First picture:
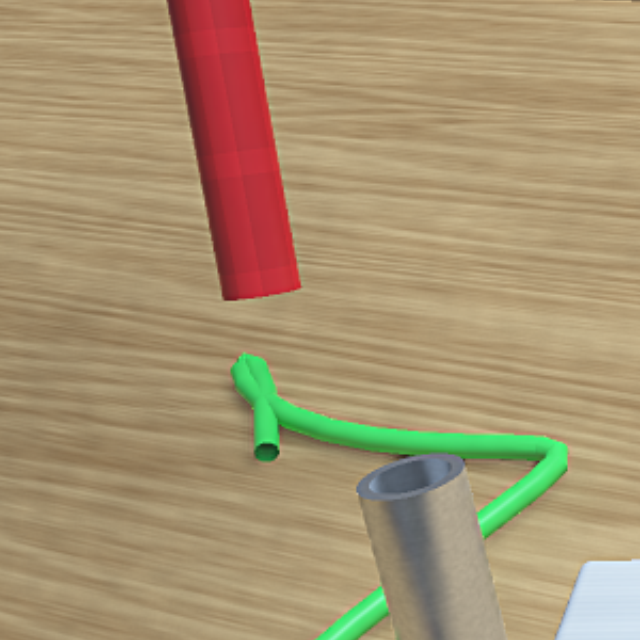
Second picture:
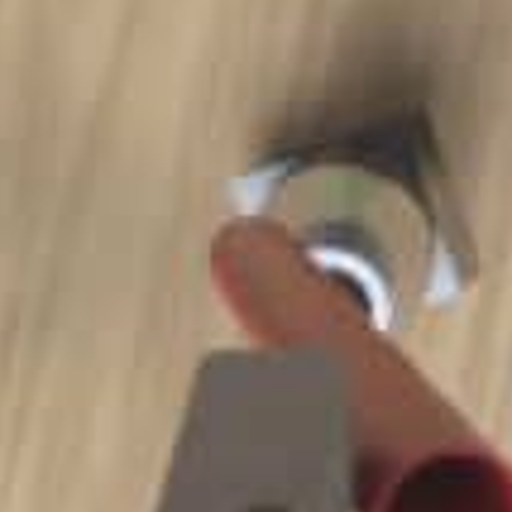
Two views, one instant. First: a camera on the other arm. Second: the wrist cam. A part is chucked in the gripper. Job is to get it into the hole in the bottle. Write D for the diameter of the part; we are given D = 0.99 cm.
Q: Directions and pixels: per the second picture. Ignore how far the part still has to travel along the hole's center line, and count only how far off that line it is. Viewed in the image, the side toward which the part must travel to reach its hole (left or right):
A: Right
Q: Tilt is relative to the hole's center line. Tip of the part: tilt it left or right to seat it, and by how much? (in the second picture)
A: Right by 10°
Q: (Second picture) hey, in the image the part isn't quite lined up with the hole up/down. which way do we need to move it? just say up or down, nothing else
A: down
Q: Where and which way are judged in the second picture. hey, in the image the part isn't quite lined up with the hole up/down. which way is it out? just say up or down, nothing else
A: up
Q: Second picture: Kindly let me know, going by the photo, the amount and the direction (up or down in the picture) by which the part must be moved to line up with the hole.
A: Down, 10.5 mm
